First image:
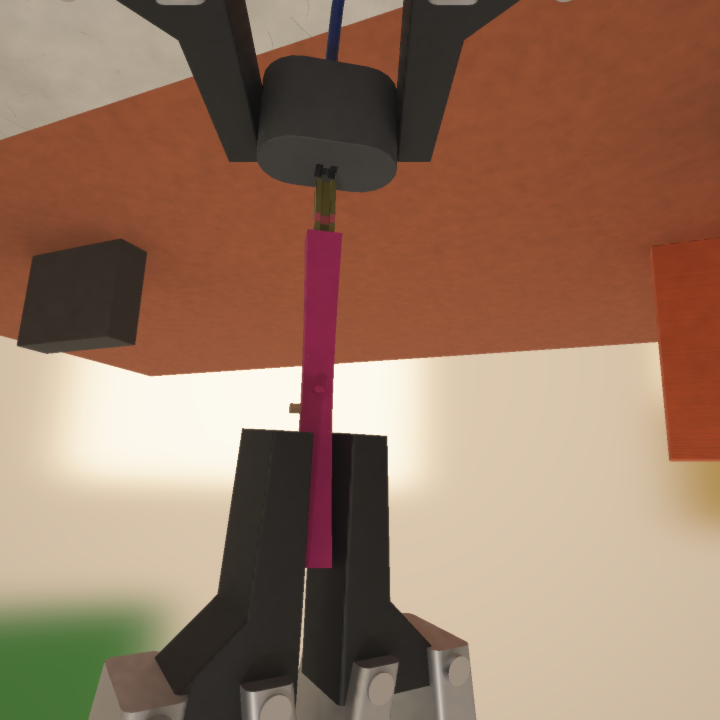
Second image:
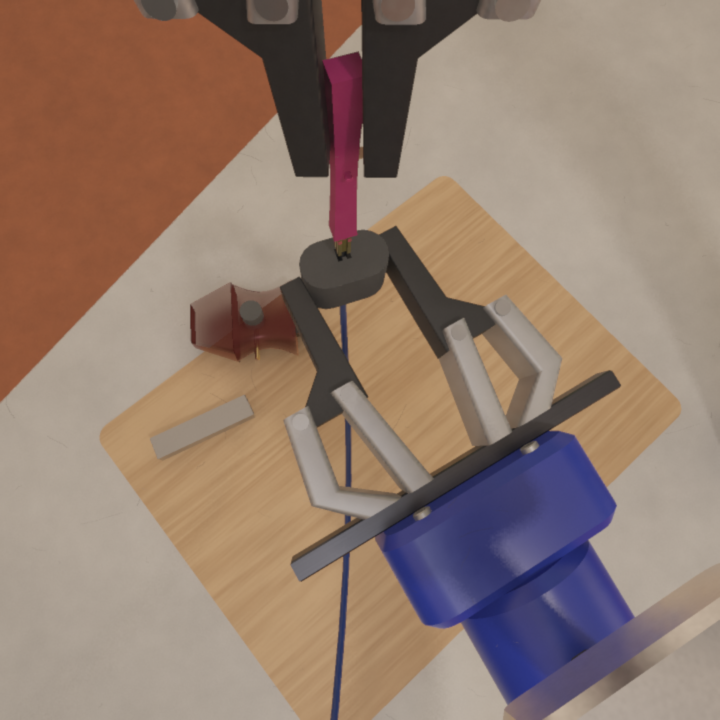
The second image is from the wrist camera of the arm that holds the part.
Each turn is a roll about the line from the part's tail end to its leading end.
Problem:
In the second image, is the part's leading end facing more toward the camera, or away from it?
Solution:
Away
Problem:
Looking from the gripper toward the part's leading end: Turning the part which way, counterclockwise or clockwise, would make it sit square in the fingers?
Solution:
Clockwise
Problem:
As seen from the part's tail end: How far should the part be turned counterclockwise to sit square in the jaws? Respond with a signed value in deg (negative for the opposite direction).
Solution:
-20
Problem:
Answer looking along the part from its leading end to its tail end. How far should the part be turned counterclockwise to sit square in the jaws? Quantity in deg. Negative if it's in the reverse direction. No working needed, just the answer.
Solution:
20
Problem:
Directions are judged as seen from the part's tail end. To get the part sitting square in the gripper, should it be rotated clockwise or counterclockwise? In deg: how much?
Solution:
Clockwise, 20°
